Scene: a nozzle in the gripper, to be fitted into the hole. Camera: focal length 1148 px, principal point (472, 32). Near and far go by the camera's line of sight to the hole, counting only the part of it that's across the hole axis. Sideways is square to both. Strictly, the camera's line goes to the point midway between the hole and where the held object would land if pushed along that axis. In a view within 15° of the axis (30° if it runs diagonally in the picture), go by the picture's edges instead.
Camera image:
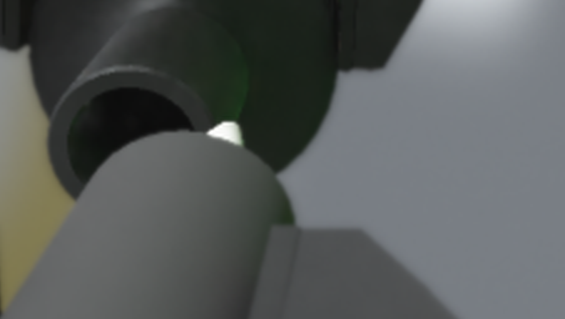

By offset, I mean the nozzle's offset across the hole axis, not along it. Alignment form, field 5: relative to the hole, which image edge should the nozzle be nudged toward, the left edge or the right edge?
Left edge
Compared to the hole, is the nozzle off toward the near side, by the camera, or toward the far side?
Toward the near side, 5.7 mm.
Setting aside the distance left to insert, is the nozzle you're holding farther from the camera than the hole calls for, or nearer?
Nearer
